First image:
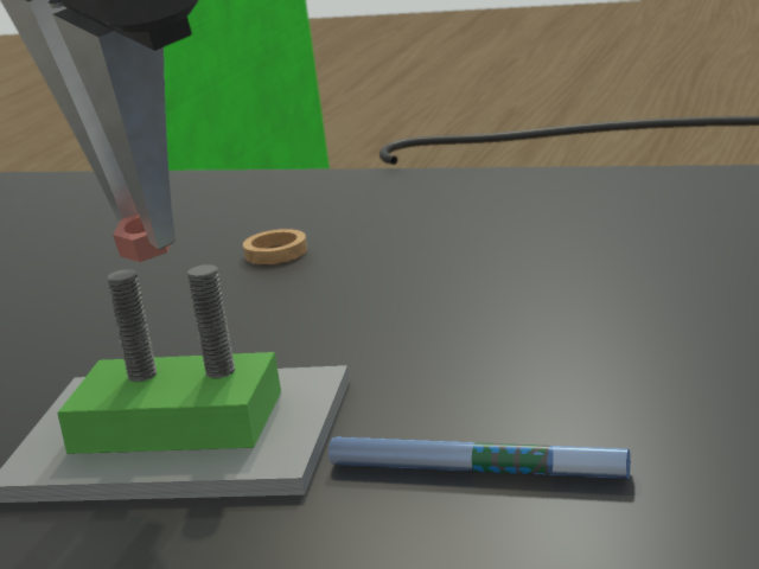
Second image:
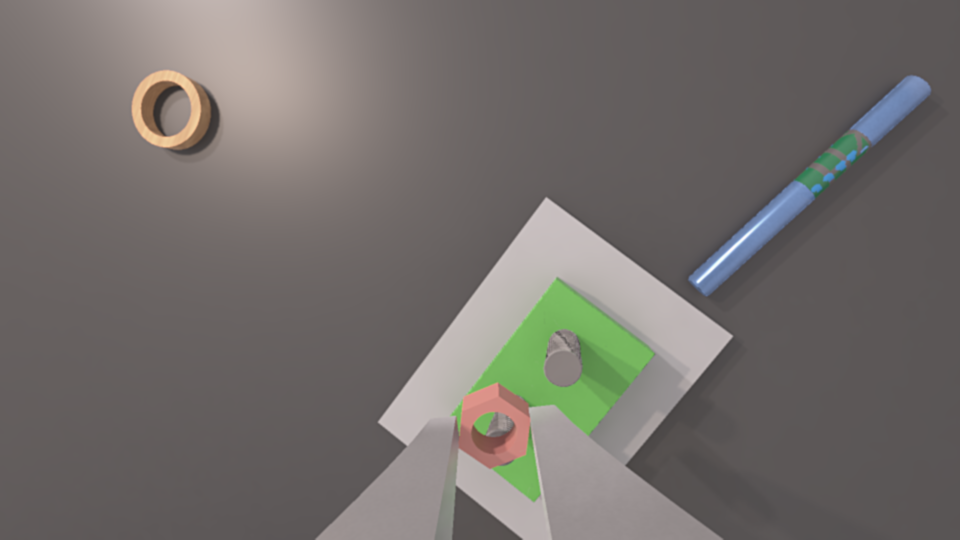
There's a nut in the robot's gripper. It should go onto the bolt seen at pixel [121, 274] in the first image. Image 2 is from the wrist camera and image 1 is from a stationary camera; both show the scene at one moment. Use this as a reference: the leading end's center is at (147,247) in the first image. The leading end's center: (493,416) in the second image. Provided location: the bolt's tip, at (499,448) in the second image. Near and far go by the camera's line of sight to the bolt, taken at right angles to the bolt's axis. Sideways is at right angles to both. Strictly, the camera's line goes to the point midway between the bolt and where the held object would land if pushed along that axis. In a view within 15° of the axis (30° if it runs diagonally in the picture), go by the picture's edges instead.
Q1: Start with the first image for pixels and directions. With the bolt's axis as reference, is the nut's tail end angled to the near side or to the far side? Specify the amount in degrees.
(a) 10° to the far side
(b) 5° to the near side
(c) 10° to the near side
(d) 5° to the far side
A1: c
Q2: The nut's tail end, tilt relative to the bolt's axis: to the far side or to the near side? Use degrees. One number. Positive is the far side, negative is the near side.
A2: -10
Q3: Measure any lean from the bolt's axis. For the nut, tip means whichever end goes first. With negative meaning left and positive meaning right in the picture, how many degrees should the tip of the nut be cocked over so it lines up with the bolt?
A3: -6°
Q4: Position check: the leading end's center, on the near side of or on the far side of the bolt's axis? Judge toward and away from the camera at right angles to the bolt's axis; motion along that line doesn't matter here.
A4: far side
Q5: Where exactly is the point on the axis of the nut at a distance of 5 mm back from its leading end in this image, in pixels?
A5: (143,234)
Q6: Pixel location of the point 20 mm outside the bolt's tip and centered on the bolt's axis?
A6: (109,215)
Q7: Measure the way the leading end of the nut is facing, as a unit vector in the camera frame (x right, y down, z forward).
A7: [0.18, 0.83, 0.53]
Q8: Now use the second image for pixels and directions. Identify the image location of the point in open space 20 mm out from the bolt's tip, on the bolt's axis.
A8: (489,480)
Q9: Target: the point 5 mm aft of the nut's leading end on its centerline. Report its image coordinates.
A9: (494,426)
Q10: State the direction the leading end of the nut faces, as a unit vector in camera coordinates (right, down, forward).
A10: [0.00, -0.20, 0.98]
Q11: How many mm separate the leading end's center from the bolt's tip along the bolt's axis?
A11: 6.3 mm
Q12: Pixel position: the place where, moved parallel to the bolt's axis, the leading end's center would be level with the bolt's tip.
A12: (496,409)
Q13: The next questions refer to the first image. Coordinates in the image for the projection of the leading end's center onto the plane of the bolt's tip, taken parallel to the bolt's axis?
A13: (151,265)
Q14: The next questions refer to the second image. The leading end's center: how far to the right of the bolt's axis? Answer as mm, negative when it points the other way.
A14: -4.3
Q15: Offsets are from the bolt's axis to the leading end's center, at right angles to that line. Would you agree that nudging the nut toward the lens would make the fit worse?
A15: Yes
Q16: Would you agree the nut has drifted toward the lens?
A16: Yes
